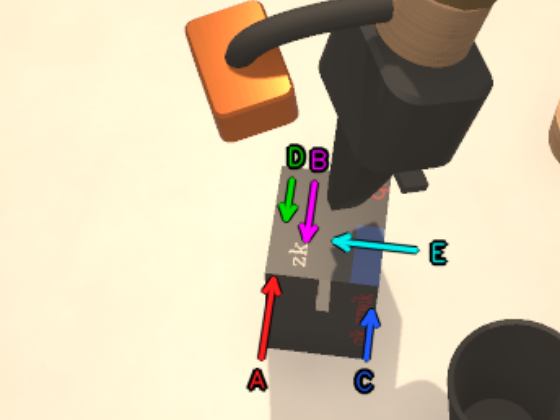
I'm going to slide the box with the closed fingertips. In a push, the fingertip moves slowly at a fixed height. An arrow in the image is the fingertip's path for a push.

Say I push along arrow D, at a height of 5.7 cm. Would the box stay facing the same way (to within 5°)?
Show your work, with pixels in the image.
The push goes from (292, 179) to (286, 218).
In the image, it goes mostly down.
The center of mass is at (326, 266). Projected to the push's height, it's at (326, 260).
The push's line passes left of the center of mass.
Pushing down, left of the center of mass, turns it counterclockwise.
Answer: No
